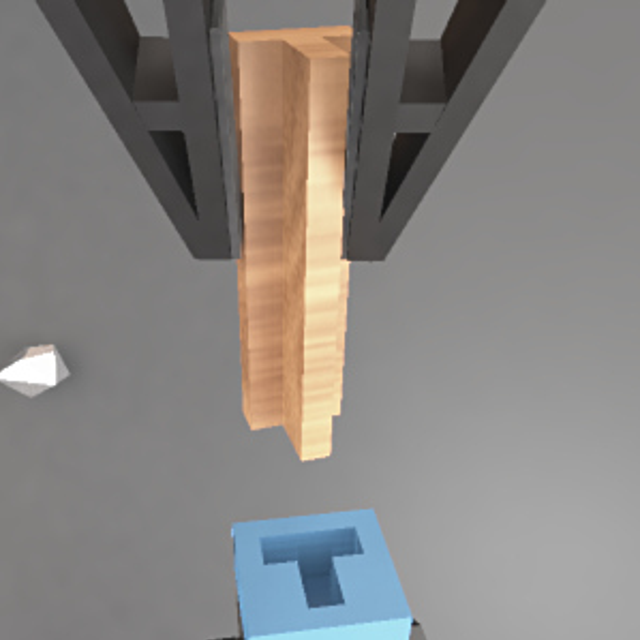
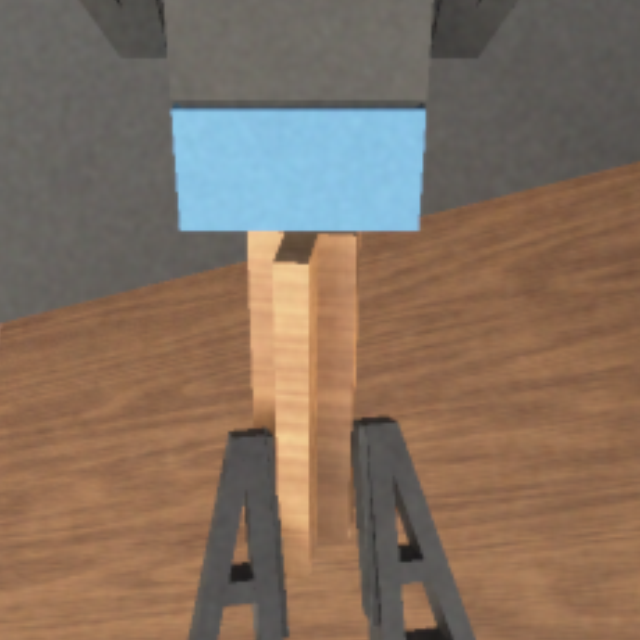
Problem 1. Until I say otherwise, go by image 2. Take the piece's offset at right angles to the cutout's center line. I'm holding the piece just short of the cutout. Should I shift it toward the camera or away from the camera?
I should shift it toward the camera.
